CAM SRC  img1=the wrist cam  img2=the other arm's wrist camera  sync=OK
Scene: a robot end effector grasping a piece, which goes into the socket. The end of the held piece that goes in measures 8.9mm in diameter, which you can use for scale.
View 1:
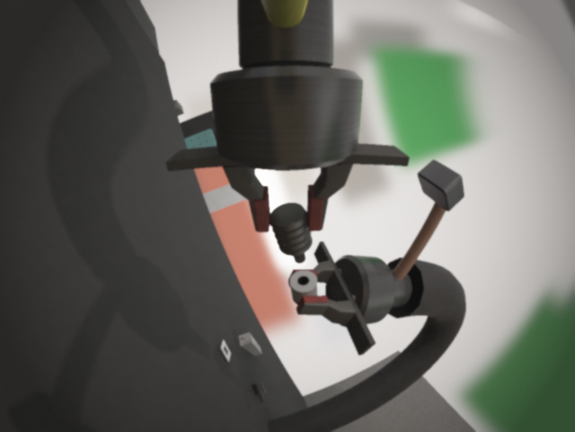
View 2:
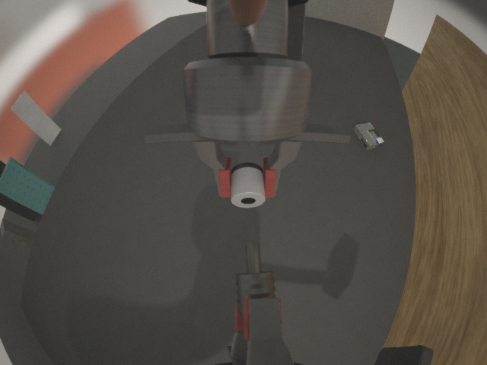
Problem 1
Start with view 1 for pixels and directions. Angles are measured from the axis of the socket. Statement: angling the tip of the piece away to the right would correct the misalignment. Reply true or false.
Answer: false
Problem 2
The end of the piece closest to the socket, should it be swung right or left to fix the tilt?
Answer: It should be swung left.
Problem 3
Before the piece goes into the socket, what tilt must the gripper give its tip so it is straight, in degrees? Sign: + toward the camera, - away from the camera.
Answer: +3°
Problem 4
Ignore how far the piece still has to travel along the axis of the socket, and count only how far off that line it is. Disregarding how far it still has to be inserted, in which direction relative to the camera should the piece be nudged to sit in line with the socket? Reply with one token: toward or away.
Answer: away
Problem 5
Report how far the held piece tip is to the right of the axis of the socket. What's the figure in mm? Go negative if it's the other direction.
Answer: -0.8
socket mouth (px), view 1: (303, 280)
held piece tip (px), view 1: (300, 259)
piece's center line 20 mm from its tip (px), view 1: (294, 241)
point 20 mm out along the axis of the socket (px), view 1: (301, 265)
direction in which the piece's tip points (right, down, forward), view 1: [0.20, 0.74, 0.64]
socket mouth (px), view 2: (248, 201)
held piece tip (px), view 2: (252, 243)
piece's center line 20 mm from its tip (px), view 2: (254, 275)
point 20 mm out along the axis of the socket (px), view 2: (249, 229)
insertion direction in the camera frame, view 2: [-0.04, -0.85, 0.53]
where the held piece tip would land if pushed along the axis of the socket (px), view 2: (250, 201)
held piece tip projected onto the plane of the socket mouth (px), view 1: (302, 282)
